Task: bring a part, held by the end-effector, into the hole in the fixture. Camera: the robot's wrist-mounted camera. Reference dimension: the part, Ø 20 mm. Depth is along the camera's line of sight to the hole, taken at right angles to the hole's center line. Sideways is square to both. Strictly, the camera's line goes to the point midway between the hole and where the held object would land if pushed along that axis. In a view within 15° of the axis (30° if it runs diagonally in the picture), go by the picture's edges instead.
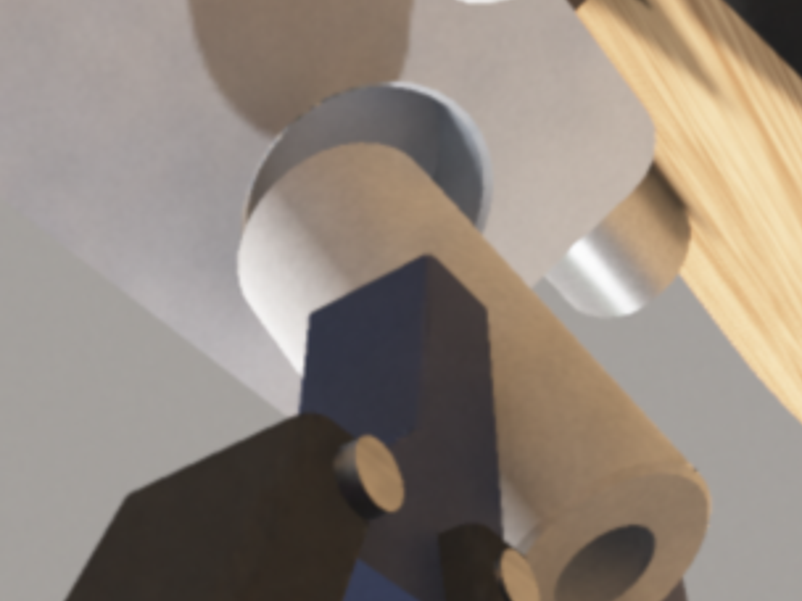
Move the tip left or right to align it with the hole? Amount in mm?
4.0 mm right
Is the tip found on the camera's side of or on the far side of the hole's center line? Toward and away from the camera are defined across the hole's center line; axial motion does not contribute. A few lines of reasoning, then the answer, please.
Tip at (338, 241), hole at (370, 213)
Gap along the axis ≈ 7.6 mm
Pushed straight in, it lands at (309, 203)
Its miss has a component of 46.1 px towards the camera
Scale that way ≈ 8.77 px/mm
Offset = 46.1 / 8.77 = 5.3 mm
So: camera's side
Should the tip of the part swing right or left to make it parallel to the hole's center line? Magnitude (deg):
1° right
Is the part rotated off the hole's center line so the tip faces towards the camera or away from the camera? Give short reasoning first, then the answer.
If it were straight, the part would be seen about 36° from end-on
It's seen about 43° from end-on
Its tail end leans 43 - 36 = 7° away from the camera, so its tip points towards the camera
So: towards
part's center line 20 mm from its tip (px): (443, 370)
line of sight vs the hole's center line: 35°
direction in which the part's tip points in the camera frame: [-0.48, -0.68, 0.56]
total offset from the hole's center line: 6.6 mm
